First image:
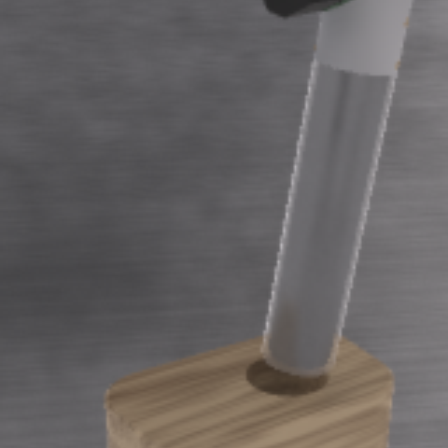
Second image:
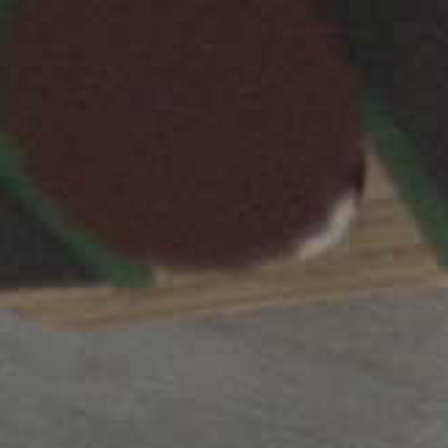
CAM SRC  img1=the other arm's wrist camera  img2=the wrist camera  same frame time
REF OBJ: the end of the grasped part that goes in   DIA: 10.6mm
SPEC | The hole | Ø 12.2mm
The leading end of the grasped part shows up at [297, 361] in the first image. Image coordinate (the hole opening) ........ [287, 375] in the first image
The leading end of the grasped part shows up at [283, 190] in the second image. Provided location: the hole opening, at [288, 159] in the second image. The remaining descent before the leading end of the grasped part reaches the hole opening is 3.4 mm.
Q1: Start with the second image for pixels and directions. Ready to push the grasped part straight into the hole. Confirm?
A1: No. Swing the grasped part's rear end 9° left, pivoting on its tip. Move the grasped part 0.25 cm toward the top of the picture. Then slide it straight in.
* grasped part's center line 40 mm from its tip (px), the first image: [353, 73]
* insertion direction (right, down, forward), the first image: [-0.02, 0.82, 0.57]
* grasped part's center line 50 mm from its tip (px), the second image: [240, 152]
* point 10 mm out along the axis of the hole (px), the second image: [259, 153]
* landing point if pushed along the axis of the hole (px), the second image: [293, 192]
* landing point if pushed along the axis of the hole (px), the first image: [296, 382]
